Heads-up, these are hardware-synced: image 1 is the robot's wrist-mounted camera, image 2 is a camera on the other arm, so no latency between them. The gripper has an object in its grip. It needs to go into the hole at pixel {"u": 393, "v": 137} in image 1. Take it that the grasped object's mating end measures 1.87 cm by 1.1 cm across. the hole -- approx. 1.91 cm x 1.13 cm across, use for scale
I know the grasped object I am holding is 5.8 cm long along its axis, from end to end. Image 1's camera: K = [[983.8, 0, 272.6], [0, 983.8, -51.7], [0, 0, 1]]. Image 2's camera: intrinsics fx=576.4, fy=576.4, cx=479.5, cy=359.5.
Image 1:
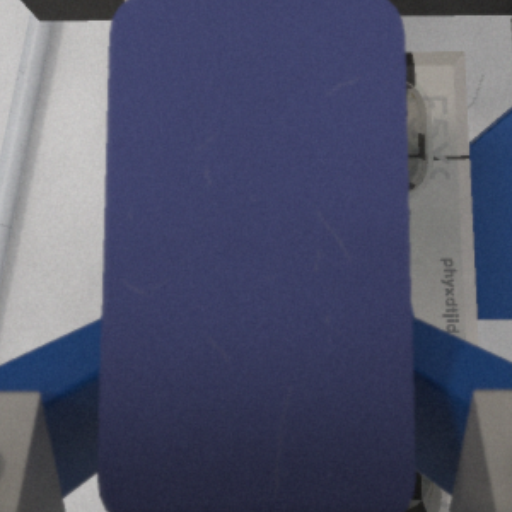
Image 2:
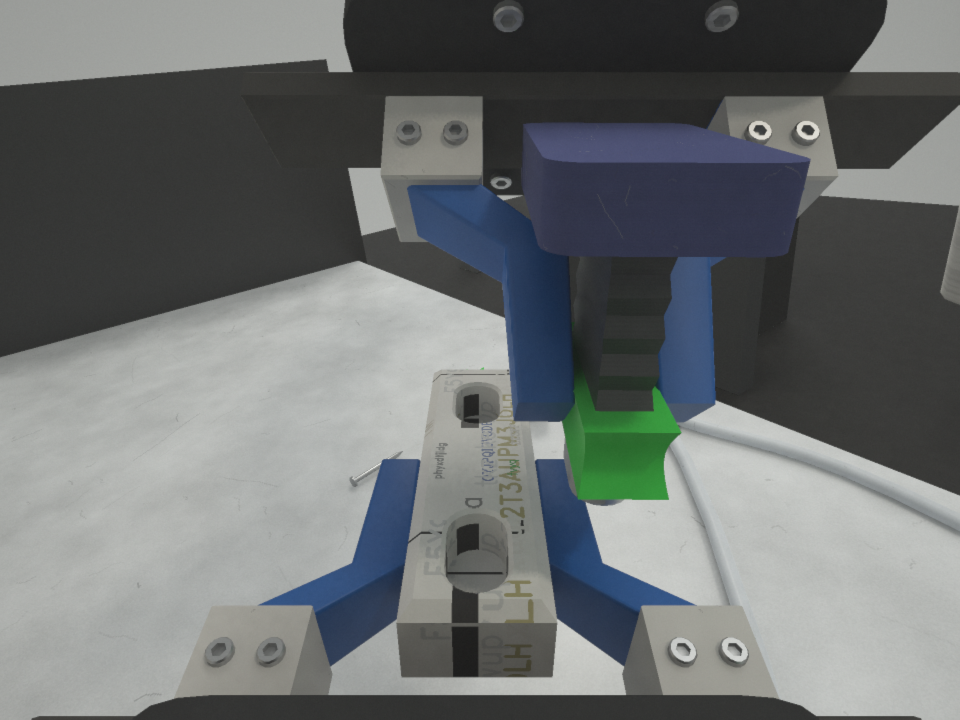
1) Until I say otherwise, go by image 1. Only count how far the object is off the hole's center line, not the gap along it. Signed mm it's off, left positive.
22 mm
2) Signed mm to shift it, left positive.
-22 mm
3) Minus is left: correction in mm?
22 mm
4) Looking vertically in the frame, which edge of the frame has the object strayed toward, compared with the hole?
The bottom edge
